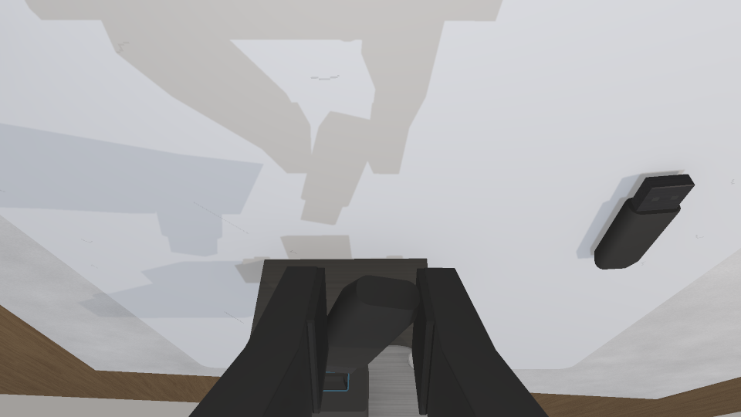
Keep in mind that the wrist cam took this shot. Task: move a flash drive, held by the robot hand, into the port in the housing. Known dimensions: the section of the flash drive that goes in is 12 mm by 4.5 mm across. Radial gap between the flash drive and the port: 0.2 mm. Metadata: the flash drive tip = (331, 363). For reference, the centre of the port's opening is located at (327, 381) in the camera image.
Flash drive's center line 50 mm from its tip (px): (387, 294)
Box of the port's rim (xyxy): [305, 372, 348, 390]
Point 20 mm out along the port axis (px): (318, 362)
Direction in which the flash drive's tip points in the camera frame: [-0.28, 0.57, 0.77]
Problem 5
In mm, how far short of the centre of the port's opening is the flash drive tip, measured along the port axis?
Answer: Hard to tell when looking along the axis: probably 7 to 21 mm. A look from the side would settle it.
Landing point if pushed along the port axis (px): (334, 372)
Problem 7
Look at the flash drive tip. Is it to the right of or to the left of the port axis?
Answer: Right
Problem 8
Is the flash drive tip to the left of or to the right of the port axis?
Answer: Right
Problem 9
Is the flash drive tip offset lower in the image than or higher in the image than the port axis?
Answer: Higher
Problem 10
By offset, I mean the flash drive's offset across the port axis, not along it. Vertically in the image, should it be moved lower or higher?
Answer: Lower
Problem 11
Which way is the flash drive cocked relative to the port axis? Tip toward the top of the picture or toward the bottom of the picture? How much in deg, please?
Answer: 0°
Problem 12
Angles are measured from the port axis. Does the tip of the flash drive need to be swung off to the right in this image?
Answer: Yes.
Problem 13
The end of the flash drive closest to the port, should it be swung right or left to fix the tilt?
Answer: It should be swung right.
